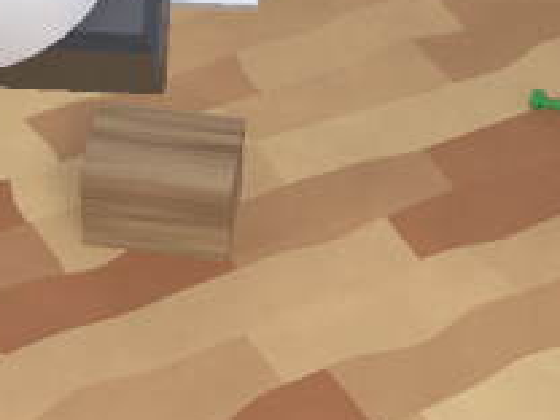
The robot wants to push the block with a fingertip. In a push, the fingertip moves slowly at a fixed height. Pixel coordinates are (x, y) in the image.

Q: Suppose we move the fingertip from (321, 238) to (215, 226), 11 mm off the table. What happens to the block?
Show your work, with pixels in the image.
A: In the image, it goes mostly left.
The center of mass is at (163, 180). Projected to the push's height, it's at (163, 196).
The push's line passes below the center of mass.
Pushing left, below the center of mass, turns it clockwise.
Answer: It slides, and turns clockwise by about 15° (seen from above).
